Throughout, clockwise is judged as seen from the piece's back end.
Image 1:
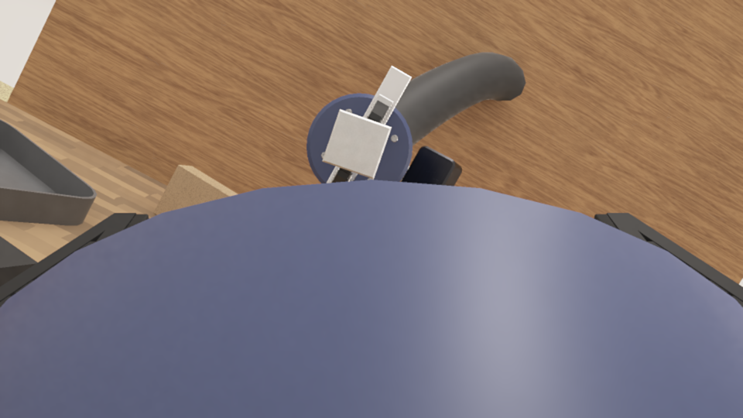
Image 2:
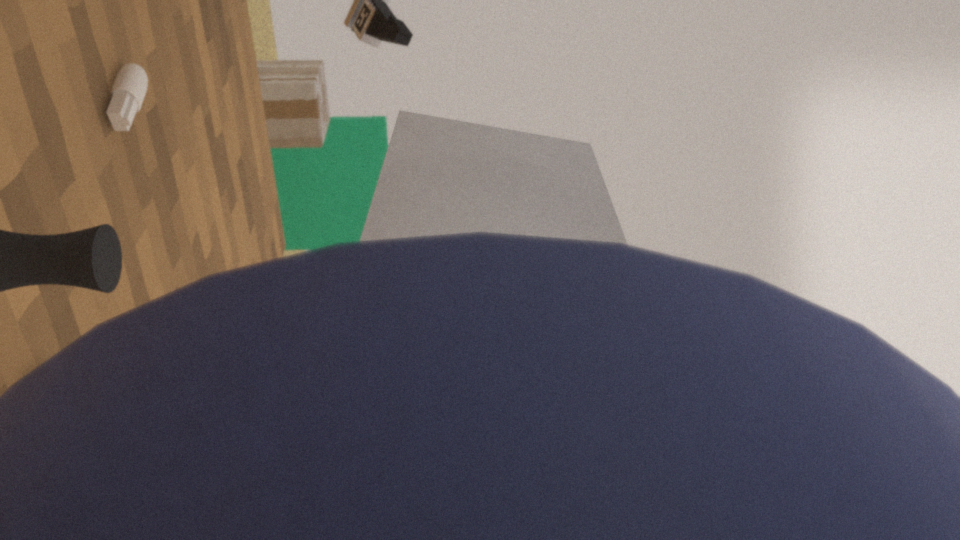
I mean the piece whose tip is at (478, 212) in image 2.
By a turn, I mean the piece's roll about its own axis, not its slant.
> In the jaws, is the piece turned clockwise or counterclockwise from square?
clockwise
